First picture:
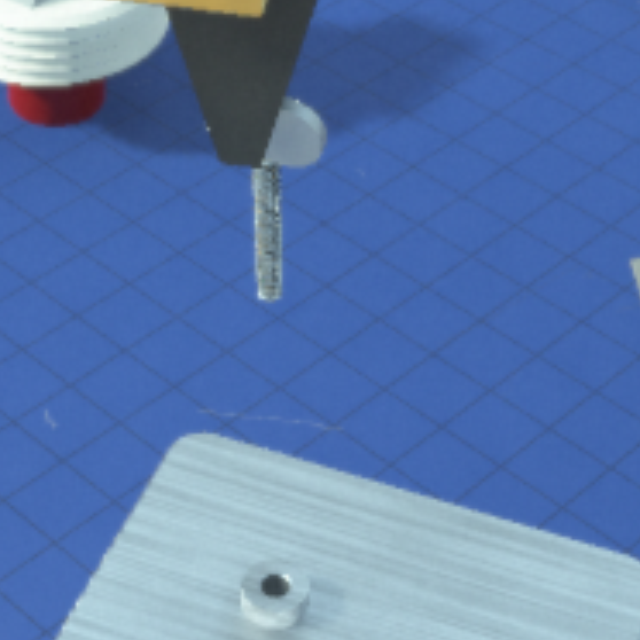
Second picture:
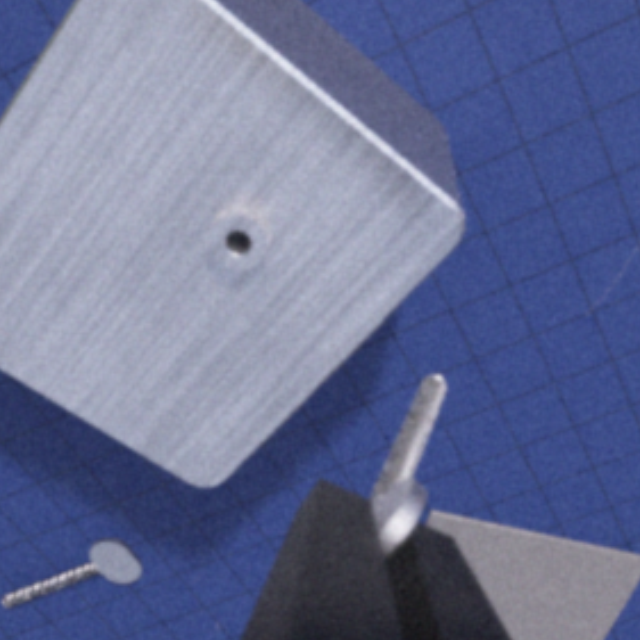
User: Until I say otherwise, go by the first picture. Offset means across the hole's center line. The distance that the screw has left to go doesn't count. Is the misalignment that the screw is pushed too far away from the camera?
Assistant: Yes
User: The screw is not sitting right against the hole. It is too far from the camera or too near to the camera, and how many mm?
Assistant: Too far from the camera, by 34.2 mm.
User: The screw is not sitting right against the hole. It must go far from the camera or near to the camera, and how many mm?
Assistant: Near to the camera, by 34.2 mm.
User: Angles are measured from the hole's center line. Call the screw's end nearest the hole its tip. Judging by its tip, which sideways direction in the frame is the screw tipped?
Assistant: Right
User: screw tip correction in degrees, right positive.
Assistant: -2
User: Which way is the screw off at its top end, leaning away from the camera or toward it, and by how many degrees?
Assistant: Toward the camera, 16°
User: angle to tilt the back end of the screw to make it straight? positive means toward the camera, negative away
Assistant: -16°
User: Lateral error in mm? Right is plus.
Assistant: -2.8 mm
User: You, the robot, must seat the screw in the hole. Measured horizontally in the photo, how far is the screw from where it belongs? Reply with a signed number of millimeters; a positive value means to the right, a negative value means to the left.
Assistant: -2.8 mm
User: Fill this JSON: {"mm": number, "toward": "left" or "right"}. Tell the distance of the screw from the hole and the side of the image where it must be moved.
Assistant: {"mm": 2.8, "toward": "right"}
